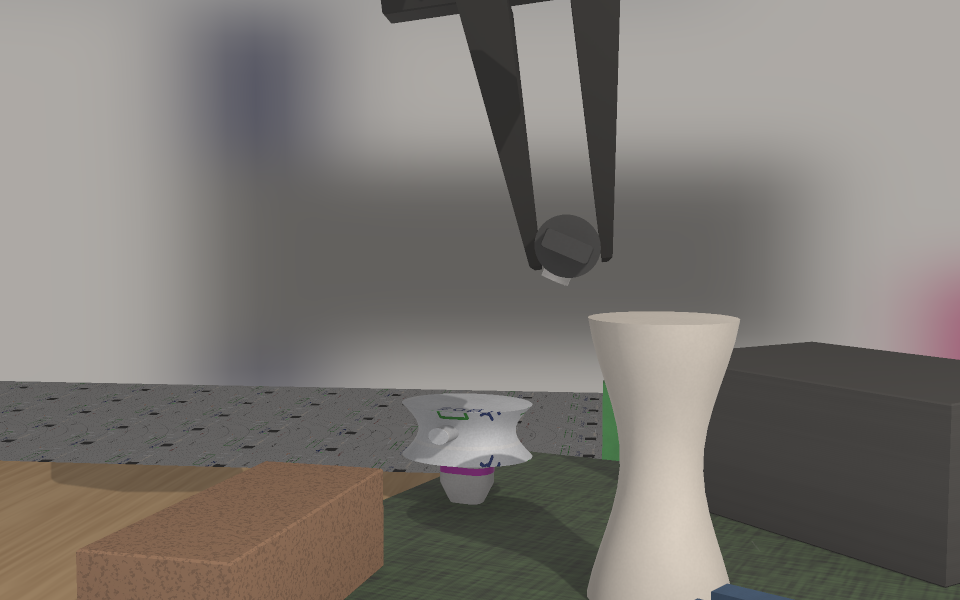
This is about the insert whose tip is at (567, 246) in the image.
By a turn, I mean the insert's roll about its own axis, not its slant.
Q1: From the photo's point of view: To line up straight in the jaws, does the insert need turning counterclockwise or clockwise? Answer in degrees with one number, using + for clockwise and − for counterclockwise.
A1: -30
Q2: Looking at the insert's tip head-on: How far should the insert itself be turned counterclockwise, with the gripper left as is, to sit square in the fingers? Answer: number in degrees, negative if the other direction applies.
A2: +30
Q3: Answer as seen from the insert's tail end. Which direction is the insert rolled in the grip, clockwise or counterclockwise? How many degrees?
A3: counterclockwise, 30°
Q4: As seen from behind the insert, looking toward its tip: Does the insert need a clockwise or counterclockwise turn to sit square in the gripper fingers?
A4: clockwise
